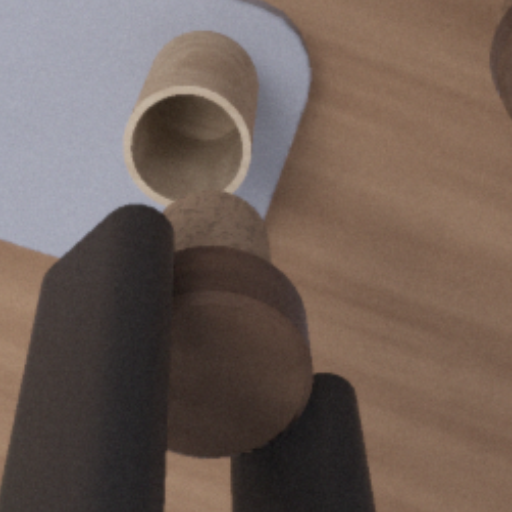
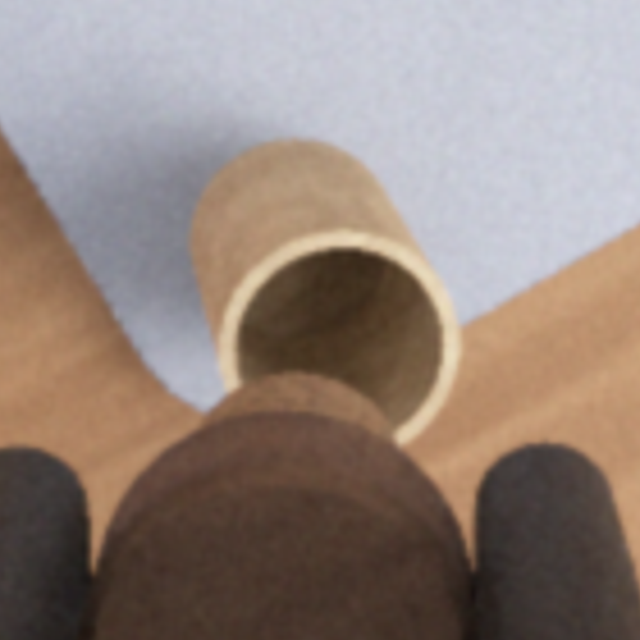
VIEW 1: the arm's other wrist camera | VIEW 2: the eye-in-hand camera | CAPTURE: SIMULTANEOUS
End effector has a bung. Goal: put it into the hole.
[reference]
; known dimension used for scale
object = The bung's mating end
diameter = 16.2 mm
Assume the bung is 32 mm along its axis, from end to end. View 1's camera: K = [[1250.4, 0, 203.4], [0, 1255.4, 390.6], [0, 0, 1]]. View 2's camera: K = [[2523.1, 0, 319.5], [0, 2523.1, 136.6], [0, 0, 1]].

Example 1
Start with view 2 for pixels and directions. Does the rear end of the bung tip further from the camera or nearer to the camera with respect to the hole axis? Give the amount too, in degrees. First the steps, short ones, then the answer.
Tip at [294, 480]
20 mm back along its center line: [284, 586]
If it were straight, that would be at [329, 595]
The difference has a component of 22.4 px nearer to the camera
At about 15.41 px/mm, that's 22.4 / 15.41 = 1.5 mm
Its rear end leans asin(1.5 / 20) = 4° that way, so its tip points further from the camera
Answer: 4 degrees nearer

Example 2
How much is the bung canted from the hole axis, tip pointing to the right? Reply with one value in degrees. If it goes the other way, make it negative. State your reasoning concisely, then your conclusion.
Tip at [294, 480]
20 mm back along its center line: [284, 586]
If it were straight, that would be at [329, 595]
The difference has a component of 39.3 px to the left
At about 16.6 px/mm, that's 39.3 / 16.6 = 2.4 mm
Its rear end leans asin(2.4 / 20) = 7° that way, so its tip points to the right
Answer: 7

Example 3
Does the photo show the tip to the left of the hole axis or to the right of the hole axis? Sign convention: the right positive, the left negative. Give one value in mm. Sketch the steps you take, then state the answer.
Tip at [294, 480], hole at [339, 348]
Gap along the axis ≈ 26.0 mm
Pushed straight in, it lands at [258, 365]
Its miss has a component of 81.9 px to the left
Scale that way ≈ 12.8 px/mm
Offset = 81.9 / 12.8 = 6.4 mm
Answer: -6.4

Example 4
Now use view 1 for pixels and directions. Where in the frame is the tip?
[209, 242]

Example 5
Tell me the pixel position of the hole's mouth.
[186, 149]

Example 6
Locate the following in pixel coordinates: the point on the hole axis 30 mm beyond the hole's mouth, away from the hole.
[166, 225]

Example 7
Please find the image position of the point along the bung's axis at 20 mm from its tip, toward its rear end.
[210, 326]

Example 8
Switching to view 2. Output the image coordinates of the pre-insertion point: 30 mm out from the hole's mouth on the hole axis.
[395, 481]

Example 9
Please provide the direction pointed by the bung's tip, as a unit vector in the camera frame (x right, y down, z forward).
[0.02, -0.19, 0.98]

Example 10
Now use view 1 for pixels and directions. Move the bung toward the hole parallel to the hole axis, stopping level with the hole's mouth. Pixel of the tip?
[221, 175]

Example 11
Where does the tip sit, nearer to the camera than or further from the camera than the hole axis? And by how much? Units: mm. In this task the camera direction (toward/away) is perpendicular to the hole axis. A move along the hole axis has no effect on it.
2.7 mm further
